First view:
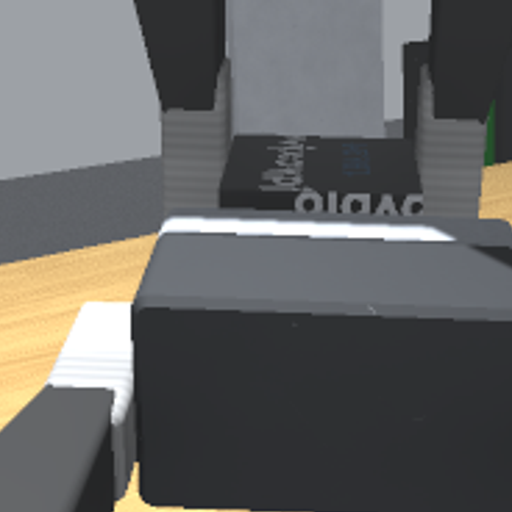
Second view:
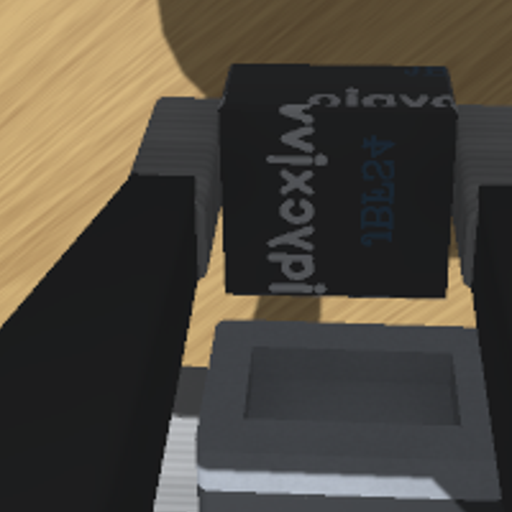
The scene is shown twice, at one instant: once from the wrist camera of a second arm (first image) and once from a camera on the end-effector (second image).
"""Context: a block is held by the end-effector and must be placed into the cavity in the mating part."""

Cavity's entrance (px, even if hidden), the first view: (335, 310)
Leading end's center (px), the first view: (319, 237)
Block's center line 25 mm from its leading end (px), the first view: (322, 179)
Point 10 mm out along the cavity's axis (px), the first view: (337, 275)
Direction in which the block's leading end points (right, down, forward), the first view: [-0.02, 0.38, -0.93]
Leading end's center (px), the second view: (336, 270)
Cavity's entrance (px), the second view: (352, 384)
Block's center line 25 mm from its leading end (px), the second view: (338, 102)
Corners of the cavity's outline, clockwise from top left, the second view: (252, 346), (452, 353), (461, 426), (243, 418)
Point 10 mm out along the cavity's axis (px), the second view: (354, 328)
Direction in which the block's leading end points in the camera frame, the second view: [0.00, 0.93, 0.38]
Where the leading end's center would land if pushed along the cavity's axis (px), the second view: (333, 387)
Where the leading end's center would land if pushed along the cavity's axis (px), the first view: (314, 305)
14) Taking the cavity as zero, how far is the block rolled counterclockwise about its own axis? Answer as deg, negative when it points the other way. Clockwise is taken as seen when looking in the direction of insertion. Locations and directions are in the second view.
0
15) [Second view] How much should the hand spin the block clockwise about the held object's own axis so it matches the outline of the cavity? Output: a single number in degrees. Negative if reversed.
0
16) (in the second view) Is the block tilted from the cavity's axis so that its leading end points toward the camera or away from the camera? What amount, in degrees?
Toward, 2°
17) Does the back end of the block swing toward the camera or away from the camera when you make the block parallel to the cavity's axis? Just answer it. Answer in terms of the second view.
Toward
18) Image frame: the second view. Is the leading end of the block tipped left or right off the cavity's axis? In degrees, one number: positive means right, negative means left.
1
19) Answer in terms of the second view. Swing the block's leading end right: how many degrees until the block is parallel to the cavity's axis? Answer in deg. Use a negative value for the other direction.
-1
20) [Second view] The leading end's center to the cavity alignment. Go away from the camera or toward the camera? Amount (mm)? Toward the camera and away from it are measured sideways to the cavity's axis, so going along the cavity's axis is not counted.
Away, 0.7 mm
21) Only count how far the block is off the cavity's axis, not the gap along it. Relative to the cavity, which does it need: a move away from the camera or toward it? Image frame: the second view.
away
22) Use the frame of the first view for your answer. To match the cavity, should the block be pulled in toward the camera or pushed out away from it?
Pushed out
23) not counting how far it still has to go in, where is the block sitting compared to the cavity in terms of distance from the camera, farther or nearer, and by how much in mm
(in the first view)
nearer, 0.6 mm
